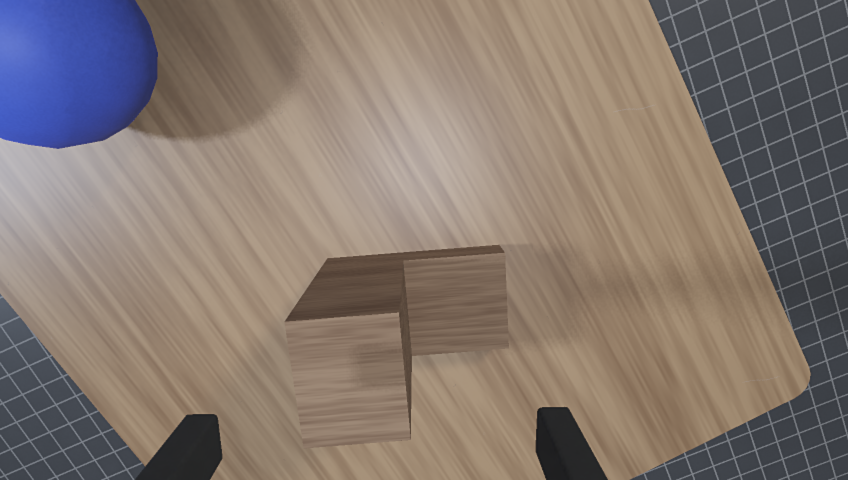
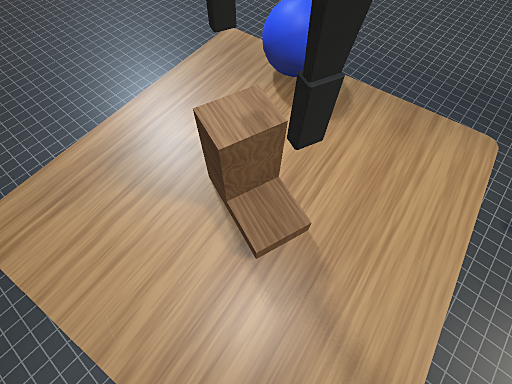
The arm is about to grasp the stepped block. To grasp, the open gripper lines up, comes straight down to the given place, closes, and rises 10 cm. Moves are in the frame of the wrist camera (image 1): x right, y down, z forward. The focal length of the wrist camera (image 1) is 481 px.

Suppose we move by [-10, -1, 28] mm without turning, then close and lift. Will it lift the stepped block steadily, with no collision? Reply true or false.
false

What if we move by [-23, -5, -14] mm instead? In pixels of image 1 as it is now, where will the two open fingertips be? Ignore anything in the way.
[88, 437] and [445, 430]

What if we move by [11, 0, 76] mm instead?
[328, 359] and [520, 356]

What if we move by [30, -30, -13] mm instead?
[330, 325] and [681, 319]

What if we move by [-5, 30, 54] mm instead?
[272, 458] and [488, 454]

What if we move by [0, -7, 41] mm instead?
[272, 364] and [507, 360]

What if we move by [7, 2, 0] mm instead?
[248, 442] and [562, 436]

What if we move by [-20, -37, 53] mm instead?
[226, 270] and [444, 267]

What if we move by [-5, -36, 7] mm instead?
[213, 289] and [511, 284]
